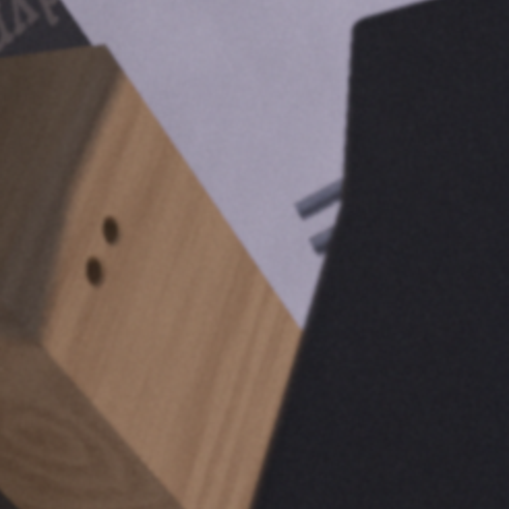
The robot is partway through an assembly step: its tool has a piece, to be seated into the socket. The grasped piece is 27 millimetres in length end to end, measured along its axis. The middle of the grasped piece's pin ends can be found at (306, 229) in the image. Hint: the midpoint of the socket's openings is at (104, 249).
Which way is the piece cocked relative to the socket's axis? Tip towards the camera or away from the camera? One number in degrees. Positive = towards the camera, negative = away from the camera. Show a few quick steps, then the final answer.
If it were straight, the piece would be seen about 63° from end-on
It's seen about 85° from end-on
Its tail end leans 85 - 63 = 22° away from the camera, so its tip points towards the camera
=> 22
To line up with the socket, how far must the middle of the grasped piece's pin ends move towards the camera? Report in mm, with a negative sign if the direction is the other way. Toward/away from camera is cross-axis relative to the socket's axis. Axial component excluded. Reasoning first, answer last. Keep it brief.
Tip at (306, 229), socket at (104, 249)
Gap along the axis ≈ 23.6 mm
Pushed straight in, it lands at (85, 252)
Its miss has a component of 18.6 px towards the camera
Scale that way ≈ 5.93 px/mm
Offset = 18.6 / 5.93 = 3.1 mm
=> -3.1
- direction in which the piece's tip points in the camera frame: [-0.87, 0.48, -0.12]
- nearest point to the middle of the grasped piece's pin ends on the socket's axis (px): (321, 227)
